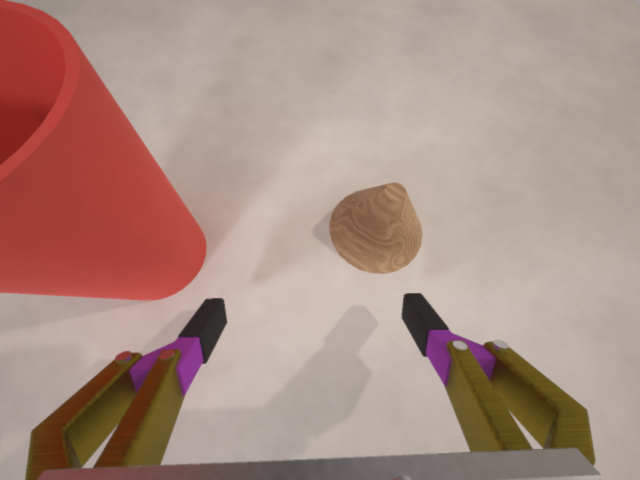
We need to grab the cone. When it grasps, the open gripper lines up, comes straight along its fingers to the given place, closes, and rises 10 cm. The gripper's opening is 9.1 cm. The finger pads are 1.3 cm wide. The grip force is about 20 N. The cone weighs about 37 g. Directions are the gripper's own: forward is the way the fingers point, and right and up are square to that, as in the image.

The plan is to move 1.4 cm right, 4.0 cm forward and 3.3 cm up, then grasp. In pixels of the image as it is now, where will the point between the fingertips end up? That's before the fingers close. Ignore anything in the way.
(335, 226)

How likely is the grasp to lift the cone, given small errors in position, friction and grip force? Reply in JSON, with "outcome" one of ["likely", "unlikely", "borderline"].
{"outcome": "unlikely"}
